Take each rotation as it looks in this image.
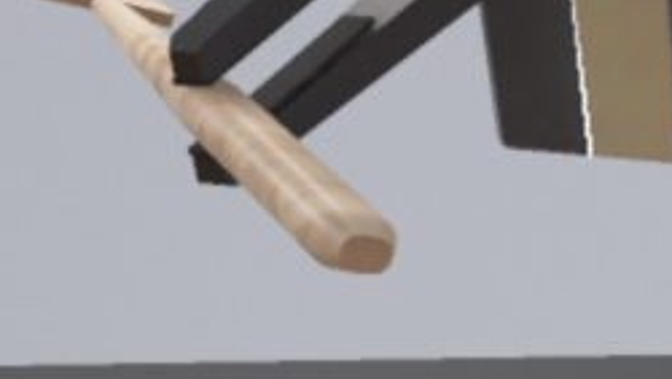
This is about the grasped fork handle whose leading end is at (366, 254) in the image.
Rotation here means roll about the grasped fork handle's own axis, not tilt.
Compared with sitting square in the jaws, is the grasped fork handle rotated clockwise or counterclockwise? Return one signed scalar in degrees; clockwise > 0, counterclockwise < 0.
27
